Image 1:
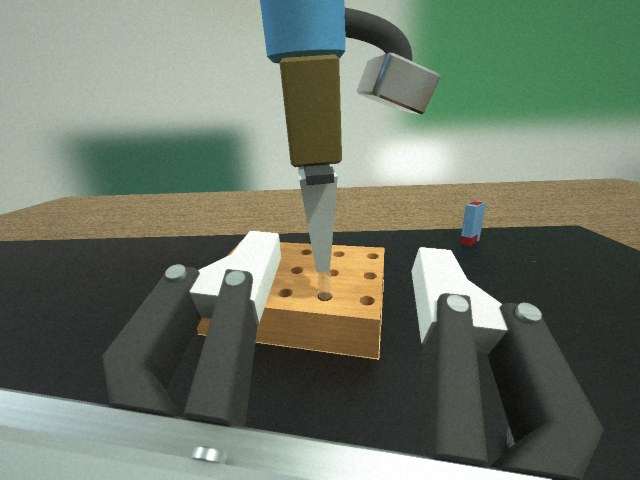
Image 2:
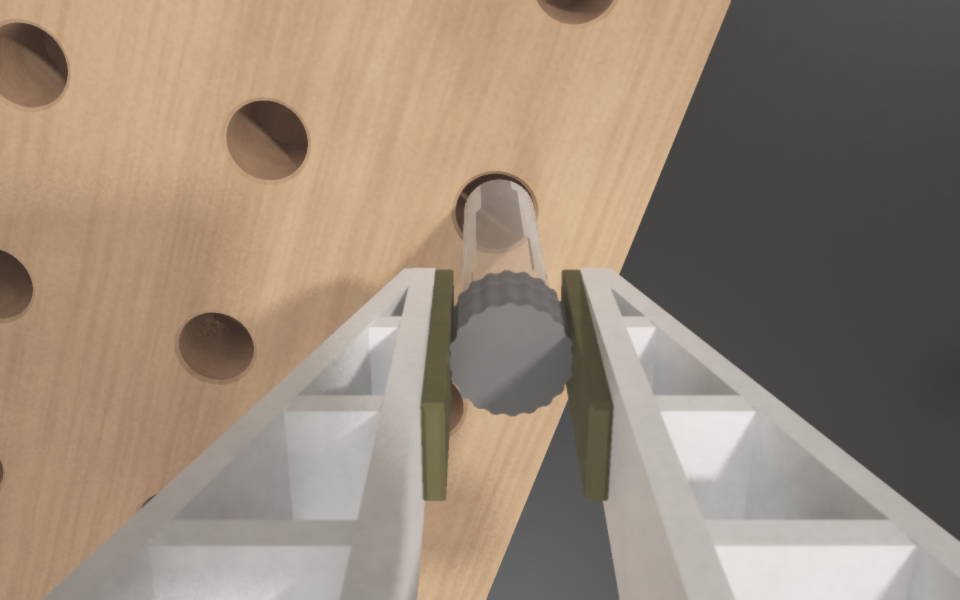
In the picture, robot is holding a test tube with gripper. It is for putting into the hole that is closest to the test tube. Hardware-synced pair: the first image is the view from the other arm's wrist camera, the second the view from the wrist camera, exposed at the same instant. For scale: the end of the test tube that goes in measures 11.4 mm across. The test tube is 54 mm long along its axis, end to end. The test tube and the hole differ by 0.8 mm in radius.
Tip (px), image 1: (325, 296)
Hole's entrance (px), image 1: (324, 296)
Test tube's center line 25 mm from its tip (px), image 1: (323, 273)
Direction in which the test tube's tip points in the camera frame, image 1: [0.06, 0.88, 0.48]
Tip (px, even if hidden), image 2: (499, 211)
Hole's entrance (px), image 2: (495, 213)
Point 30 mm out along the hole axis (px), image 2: (498, 282)
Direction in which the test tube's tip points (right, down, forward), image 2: [-0.01, -0.39, 0.92]
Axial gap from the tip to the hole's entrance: 0.0 cm
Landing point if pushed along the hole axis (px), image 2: (499, 211)
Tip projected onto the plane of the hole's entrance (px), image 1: (325, 296)
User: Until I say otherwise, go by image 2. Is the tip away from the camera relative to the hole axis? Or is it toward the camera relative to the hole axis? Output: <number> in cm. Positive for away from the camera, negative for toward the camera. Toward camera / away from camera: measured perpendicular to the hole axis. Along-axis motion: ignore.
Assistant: 0.0
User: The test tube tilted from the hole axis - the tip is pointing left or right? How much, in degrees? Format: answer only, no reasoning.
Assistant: 0°
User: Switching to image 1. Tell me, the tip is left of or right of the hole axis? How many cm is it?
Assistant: 0.0 cm
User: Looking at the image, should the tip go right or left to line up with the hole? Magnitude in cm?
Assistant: 0.0 cm
